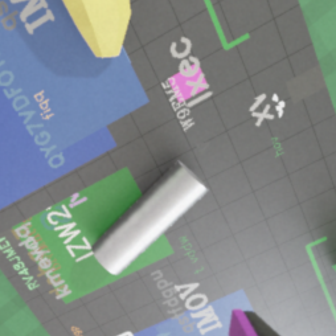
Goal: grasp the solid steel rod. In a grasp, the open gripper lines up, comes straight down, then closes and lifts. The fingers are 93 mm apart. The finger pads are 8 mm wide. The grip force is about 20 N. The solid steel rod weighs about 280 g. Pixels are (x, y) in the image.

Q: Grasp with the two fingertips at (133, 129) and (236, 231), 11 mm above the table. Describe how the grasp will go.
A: It's held firmly, and lifts cleanly.
